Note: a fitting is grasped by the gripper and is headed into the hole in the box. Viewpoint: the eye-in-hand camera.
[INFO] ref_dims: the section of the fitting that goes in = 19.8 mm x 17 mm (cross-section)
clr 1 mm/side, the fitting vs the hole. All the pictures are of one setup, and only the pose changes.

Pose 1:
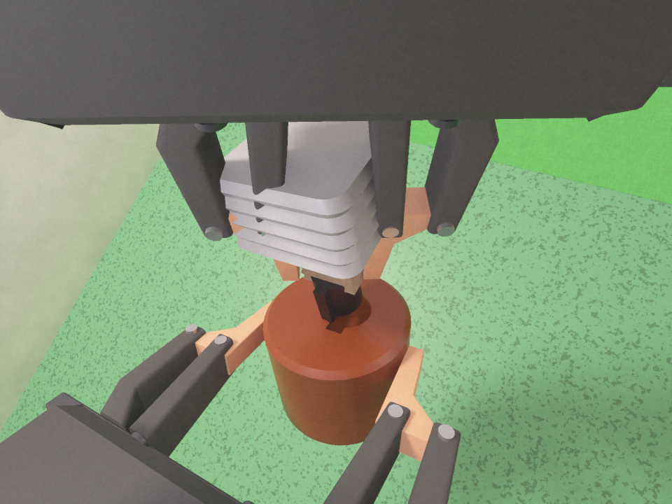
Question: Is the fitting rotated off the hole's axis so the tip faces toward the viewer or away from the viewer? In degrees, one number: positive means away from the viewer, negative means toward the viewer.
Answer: 10.1

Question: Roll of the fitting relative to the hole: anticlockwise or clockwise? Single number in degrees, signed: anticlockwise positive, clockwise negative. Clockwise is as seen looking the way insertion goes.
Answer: -2.4
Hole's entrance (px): (346, 308)

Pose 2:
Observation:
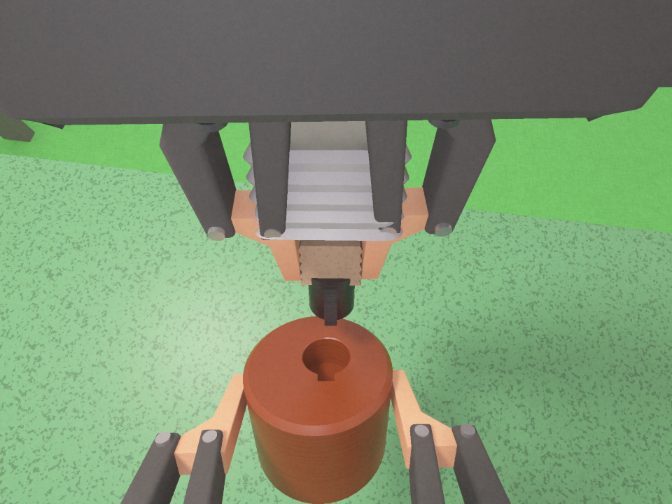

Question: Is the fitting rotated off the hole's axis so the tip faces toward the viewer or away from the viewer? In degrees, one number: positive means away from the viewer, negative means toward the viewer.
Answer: 4.2

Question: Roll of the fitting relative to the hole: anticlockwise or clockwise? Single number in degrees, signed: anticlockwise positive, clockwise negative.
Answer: -2.8
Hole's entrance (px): (326, 355)

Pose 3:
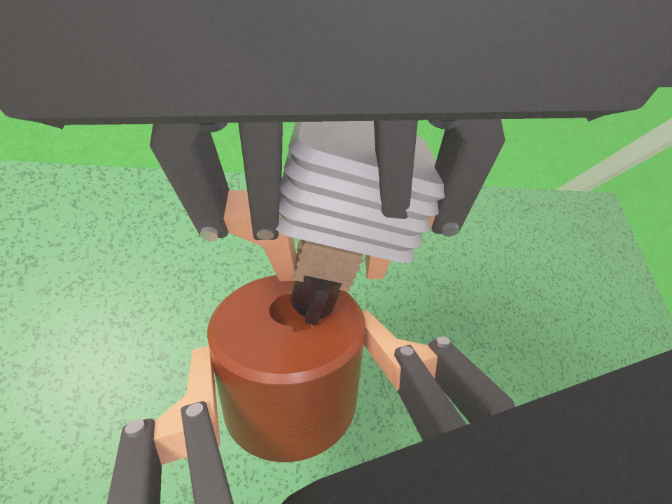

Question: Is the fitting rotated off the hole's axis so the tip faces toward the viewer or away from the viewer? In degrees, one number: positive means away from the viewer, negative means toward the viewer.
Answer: 7.4

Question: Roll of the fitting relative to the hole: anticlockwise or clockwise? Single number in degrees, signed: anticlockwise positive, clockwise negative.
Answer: -19.5
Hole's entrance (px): (294, 308)

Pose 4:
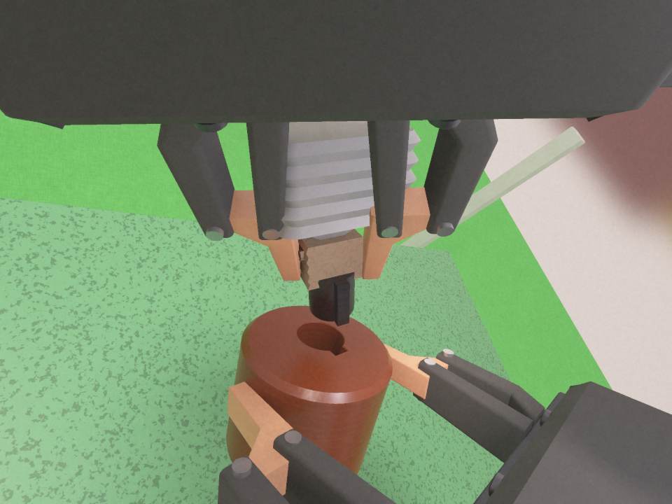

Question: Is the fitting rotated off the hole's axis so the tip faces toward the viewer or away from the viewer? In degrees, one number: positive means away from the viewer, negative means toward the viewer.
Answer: 12.4

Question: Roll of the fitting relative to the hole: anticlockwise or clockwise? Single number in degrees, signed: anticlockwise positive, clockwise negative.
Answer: -19.6
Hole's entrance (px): (320, 335)

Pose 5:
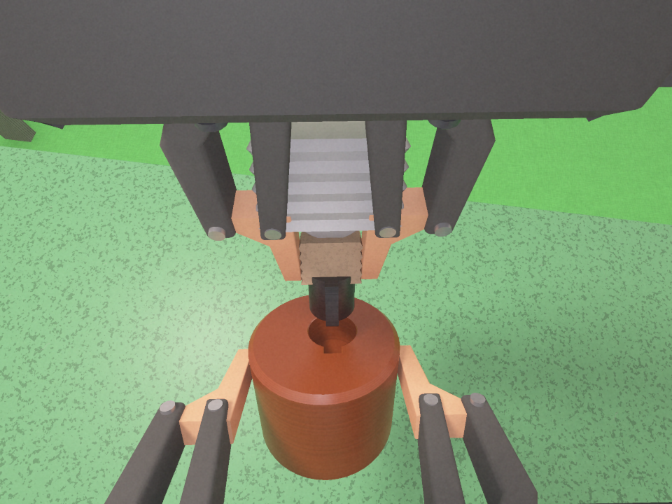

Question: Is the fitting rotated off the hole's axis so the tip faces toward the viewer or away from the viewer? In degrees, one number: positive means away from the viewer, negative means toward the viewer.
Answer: 0.0

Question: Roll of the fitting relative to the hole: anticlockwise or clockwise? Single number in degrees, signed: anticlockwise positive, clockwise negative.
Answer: 0.0
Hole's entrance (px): (332, 329)

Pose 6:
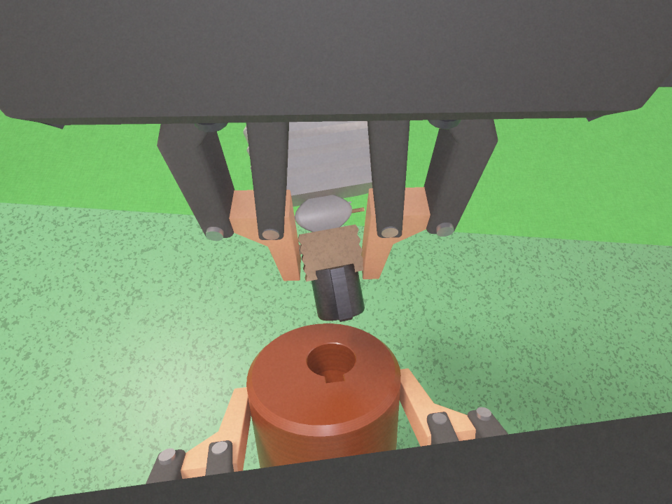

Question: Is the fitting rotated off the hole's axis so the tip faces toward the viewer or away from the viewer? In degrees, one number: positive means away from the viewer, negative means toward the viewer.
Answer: -20.3

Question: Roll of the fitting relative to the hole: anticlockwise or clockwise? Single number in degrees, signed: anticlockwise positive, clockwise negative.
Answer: 1.9
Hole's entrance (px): (331, 358)

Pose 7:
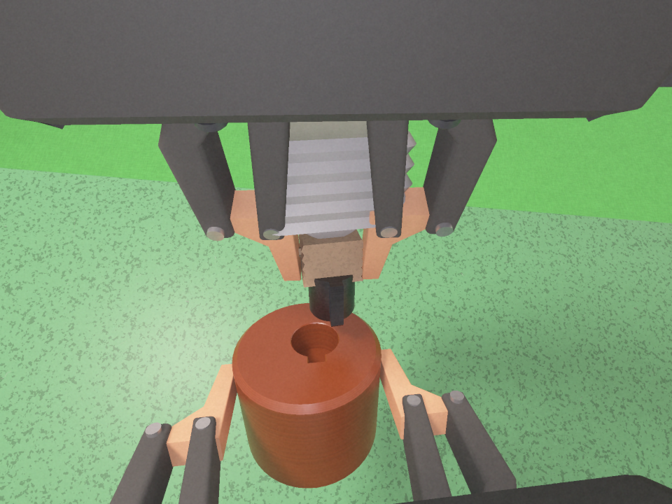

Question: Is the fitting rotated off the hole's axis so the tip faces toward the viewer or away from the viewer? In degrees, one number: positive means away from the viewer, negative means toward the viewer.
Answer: 0.7

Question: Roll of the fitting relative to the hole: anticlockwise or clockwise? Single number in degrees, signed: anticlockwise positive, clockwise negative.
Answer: 3.6
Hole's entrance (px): (314, 338)

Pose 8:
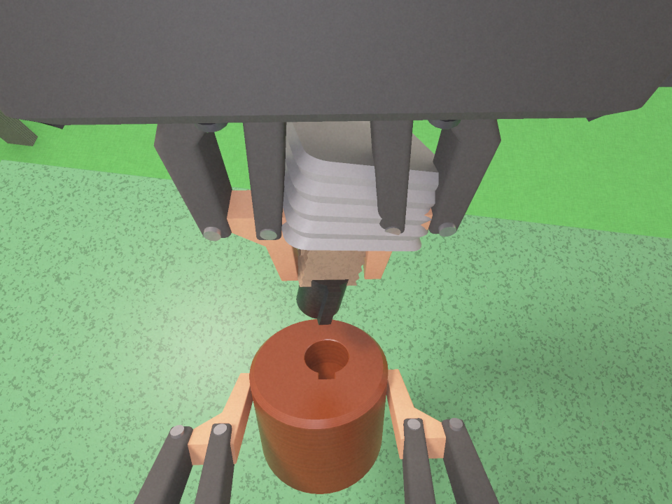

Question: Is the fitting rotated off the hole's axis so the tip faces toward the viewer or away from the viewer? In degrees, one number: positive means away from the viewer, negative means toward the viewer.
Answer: 8.7

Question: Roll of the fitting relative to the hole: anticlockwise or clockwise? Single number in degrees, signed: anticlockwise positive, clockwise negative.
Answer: 14.4
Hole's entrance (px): (326, 355)
